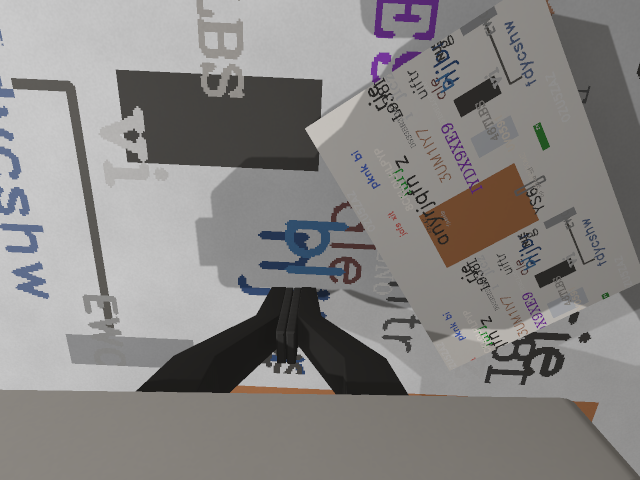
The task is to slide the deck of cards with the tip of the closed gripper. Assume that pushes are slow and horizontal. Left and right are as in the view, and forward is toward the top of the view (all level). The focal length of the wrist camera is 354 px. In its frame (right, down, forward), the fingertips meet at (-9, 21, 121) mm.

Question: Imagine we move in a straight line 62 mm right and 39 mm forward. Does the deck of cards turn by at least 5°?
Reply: No

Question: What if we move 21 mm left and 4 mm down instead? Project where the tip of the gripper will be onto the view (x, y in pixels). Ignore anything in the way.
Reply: (236, 295)
